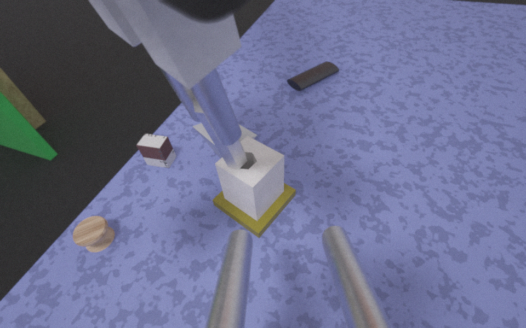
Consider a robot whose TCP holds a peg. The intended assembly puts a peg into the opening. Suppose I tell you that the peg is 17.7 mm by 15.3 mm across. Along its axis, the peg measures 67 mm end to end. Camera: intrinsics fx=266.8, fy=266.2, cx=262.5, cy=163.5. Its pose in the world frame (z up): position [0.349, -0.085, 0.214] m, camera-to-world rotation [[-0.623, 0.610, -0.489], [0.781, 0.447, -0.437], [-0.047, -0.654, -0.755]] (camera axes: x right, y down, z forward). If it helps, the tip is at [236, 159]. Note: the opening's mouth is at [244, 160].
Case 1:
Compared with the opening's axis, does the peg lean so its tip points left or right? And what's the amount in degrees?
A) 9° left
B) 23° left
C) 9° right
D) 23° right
C
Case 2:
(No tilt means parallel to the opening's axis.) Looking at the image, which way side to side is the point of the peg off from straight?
Right
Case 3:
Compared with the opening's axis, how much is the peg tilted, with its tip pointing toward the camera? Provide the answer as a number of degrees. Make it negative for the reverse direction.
-12
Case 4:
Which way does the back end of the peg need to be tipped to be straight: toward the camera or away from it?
The back end needs to be tipped away from the camera.
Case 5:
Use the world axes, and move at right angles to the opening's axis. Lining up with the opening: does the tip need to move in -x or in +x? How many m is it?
-x, 0.005 m
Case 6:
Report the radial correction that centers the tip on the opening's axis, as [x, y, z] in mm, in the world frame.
[-5.0, 2.9, 0.0]
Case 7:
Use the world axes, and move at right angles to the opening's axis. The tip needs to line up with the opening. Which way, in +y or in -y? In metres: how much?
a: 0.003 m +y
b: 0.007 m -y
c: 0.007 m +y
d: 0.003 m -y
a
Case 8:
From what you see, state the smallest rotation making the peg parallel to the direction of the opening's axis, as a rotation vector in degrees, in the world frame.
[3, -14, 0]
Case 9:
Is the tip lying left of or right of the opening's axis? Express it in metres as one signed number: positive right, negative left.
-0.006
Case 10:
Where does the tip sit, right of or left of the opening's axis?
Left
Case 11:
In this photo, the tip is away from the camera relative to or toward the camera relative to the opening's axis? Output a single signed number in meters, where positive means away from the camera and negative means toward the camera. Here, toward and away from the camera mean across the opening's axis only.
-0.001
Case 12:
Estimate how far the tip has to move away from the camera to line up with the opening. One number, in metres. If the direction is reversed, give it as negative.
0.001
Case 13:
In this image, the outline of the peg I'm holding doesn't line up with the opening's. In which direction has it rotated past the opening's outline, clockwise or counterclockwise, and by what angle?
Clockwise, 7°.
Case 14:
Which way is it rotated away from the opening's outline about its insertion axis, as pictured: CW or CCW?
CW
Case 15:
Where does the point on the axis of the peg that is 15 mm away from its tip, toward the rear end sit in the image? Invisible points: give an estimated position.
[231, 149]
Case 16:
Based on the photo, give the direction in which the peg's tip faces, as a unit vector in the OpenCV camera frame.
[0.16, 0.46, 0.88]
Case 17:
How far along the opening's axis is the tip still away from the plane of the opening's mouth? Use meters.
0.004 m
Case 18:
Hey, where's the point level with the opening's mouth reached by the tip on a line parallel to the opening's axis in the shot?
[237, 162]
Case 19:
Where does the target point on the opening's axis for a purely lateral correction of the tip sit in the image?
[243, 156]
